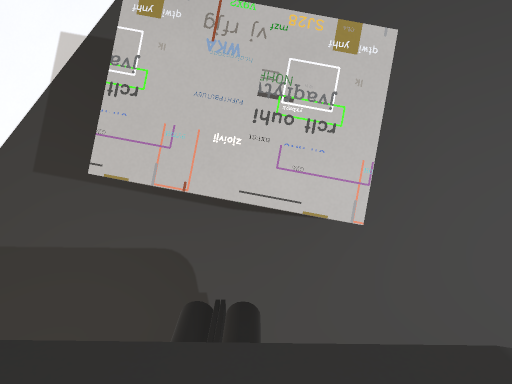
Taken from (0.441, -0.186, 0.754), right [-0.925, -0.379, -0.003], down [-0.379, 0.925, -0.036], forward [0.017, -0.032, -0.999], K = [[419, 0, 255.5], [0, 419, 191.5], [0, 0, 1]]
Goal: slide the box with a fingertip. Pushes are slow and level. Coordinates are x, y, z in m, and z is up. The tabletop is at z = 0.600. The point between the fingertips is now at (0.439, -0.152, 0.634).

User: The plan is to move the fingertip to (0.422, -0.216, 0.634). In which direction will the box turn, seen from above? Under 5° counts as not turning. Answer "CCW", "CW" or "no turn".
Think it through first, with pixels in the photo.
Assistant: The push goes from (220, 322) to (359, 137).
In the photo, it goes mostly up.
The center of mass is at (246, 120). Projected to the push's height, it's at (245, 112).
The push's line passes right of the center of mass.
Pushing up, right of the center of mass, turns it counterclockwise.
Answer: CCW
